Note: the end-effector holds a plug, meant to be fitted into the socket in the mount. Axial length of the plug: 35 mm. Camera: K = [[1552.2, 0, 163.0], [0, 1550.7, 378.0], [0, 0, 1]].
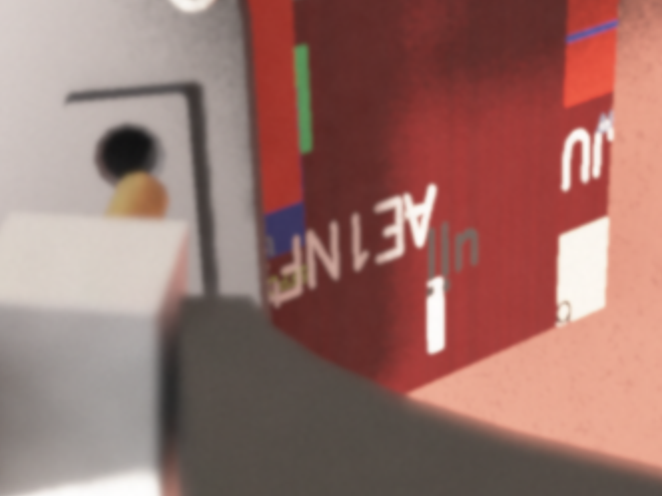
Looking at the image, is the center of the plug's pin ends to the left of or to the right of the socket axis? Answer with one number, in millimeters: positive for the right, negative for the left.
0.8
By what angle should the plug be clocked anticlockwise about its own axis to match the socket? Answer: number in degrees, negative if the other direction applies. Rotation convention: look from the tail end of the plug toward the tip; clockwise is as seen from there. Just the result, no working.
5
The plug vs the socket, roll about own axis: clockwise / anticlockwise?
Clockwise
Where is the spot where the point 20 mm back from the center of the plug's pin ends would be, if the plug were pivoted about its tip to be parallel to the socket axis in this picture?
[139, 370]
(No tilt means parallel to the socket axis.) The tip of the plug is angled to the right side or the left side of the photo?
It is angled to the right side.
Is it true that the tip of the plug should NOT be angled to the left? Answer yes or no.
no
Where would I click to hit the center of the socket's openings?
[135, 213]
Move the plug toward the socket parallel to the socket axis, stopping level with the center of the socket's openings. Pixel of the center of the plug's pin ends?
[145, 172]
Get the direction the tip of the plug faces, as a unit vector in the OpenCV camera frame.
[0.14, -0.47, 0.87]
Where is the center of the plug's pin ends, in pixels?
[142, 263]
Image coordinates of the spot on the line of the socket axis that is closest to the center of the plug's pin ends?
[131, 309]
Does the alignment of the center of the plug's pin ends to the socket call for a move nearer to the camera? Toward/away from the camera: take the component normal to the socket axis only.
No
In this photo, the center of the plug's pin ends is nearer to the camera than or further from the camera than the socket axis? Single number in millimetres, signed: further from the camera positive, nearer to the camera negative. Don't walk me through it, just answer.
-4.4
